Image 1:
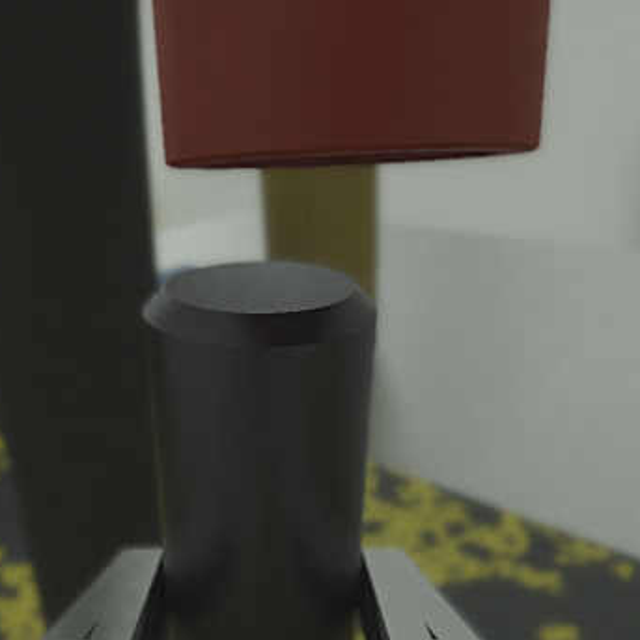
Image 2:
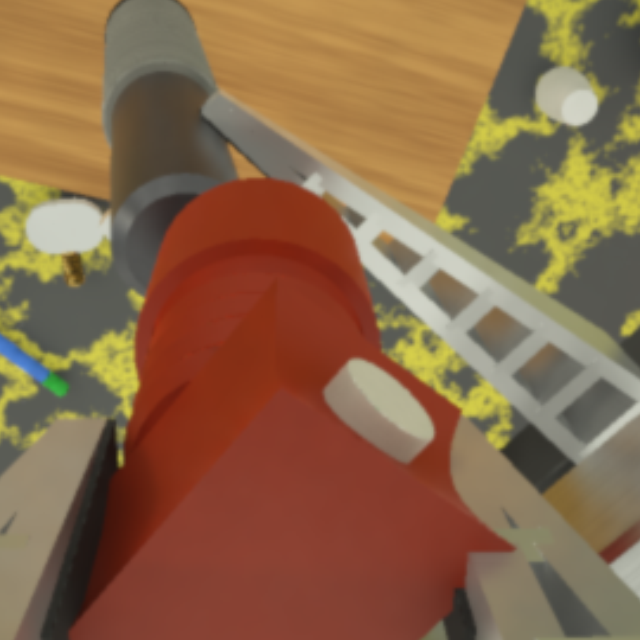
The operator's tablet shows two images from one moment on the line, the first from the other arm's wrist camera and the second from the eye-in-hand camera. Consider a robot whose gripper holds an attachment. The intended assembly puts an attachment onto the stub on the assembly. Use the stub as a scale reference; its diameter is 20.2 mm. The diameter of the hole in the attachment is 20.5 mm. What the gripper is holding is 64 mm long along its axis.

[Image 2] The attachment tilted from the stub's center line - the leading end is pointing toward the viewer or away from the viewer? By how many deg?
away, 6.1°
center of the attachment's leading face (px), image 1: [347, 161]
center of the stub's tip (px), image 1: [260, 283]
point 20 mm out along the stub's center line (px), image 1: [259, 11]
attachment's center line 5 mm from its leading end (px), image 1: [347, 83]
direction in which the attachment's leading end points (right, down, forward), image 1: [0.04, 0.94, 0.33]
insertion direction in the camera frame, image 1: [0.00, 0.88, 0.47]
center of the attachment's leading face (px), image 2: [259, 275]
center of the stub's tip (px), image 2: [185, 249]
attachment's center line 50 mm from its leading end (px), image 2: [254, 506]
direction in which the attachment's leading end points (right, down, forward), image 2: [-0.02, -0.39, 0.92]
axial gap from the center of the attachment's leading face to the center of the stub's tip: 10.6 mm
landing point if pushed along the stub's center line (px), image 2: [249, 242]
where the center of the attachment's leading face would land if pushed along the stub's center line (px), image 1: [341, 305]
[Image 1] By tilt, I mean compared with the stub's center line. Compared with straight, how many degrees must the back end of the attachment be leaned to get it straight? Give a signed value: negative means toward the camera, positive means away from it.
-9.0°
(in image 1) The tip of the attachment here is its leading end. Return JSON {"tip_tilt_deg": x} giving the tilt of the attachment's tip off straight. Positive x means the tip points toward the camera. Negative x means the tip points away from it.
{"tip_tilt_deg": 9.0}
